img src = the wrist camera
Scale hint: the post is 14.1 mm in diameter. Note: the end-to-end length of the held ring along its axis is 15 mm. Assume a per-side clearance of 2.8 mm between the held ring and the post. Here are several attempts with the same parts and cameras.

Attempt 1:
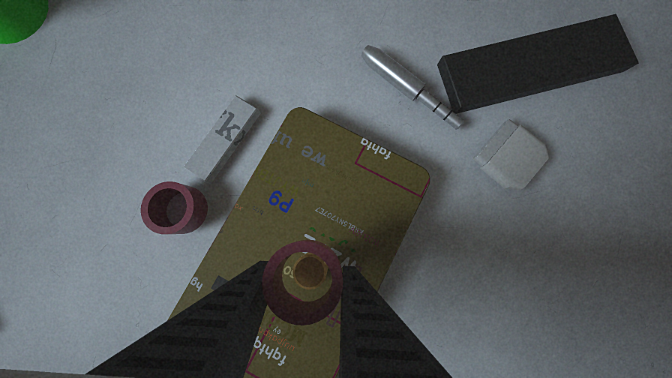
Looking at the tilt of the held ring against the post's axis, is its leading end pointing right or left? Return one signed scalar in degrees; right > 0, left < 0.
0
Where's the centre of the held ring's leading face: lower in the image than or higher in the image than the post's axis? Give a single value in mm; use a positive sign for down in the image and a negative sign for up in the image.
0.0
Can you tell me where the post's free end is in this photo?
(309, 272)
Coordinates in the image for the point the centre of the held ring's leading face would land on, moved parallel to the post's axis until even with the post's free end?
(309, 272)

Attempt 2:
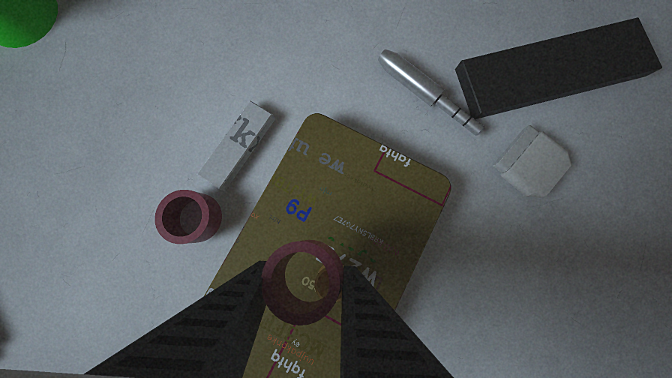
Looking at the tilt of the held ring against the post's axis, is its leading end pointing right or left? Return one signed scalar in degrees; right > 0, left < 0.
7
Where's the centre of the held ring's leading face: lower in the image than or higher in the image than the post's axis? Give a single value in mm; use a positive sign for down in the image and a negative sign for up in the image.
-4.5
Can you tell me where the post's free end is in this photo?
(332, 284)
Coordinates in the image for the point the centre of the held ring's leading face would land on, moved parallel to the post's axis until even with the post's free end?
(310, 273)

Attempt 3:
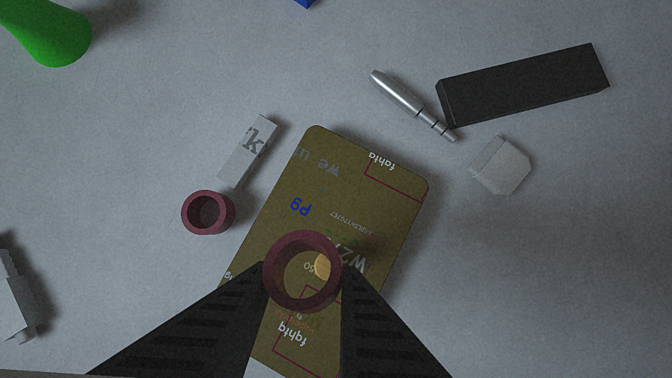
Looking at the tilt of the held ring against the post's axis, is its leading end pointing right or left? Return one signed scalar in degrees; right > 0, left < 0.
4
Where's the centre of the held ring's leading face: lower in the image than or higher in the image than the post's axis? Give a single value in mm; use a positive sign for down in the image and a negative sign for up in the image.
-0.2
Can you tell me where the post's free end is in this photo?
(328, 266)
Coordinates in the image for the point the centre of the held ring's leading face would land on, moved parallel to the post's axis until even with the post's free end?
(315, 265)

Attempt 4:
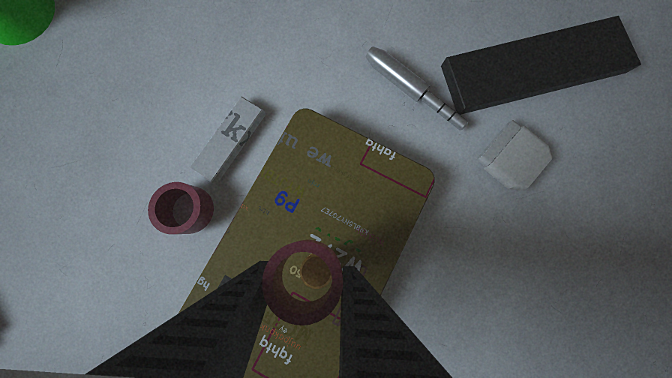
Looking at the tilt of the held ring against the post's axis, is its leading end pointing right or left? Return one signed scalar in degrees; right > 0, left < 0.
0
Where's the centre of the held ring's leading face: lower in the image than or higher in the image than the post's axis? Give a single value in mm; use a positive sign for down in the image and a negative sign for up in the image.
0.0
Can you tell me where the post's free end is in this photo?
(316, 271)
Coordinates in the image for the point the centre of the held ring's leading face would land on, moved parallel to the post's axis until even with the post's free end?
(309, 271)

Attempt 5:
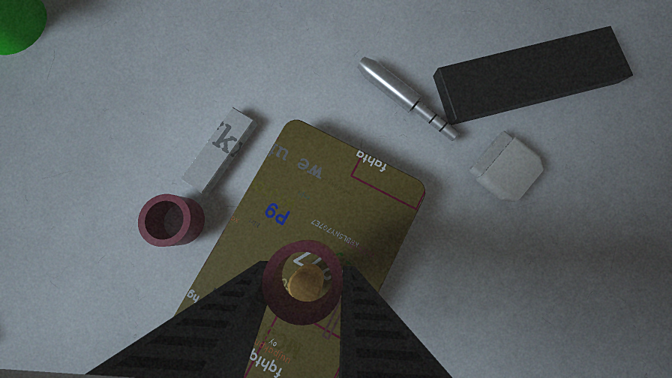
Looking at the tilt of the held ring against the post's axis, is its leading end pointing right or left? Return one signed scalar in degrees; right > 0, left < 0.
0
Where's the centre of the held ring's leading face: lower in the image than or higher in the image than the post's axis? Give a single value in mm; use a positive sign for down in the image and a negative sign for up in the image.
-6.2
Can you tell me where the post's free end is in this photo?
(304, 286)
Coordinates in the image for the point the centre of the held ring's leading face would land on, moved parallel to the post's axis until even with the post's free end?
(309, 271)

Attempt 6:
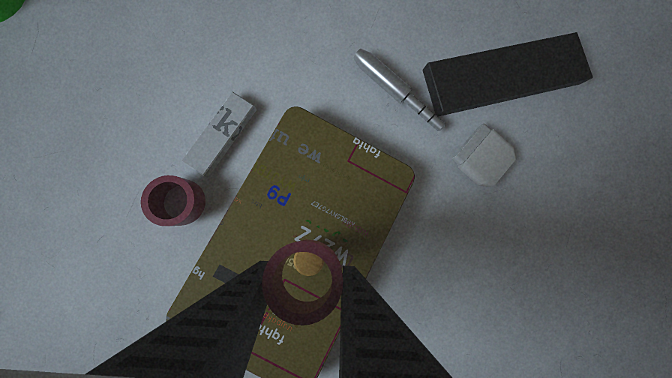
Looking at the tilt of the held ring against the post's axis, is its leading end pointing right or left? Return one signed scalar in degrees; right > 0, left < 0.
5
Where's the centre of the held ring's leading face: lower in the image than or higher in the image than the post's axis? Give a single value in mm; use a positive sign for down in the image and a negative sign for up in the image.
2.5
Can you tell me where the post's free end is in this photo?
(308, 260)
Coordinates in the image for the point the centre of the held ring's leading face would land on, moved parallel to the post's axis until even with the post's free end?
(308, 266)

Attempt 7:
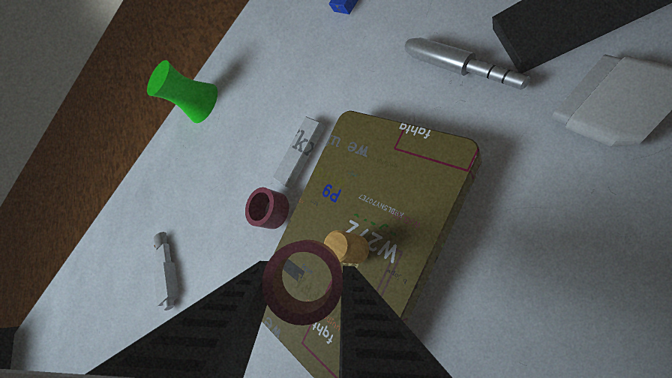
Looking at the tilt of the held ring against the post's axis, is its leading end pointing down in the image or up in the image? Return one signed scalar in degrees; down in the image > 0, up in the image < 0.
-6
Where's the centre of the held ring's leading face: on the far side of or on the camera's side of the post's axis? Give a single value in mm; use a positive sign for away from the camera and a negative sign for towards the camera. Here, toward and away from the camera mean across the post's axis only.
1.7
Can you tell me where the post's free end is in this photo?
(335, 245)
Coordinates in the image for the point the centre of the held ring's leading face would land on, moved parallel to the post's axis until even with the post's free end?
(330, 274)

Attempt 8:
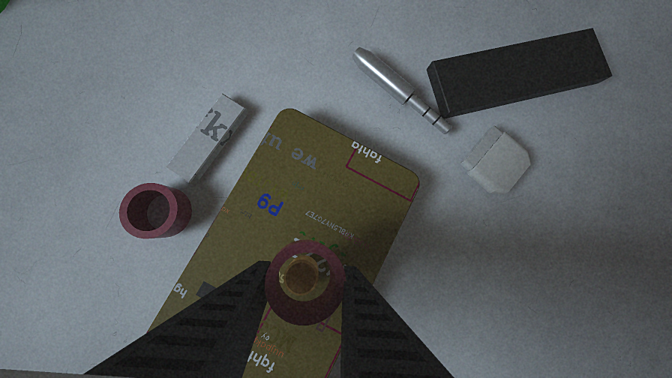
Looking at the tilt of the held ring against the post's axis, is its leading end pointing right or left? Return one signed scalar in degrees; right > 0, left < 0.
-5
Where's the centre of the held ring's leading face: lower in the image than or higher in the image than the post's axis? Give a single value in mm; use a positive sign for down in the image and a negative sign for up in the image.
-2.2
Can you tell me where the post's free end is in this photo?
(300, 278)
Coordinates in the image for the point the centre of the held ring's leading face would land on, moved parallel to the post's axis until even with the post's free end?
(305, 272)
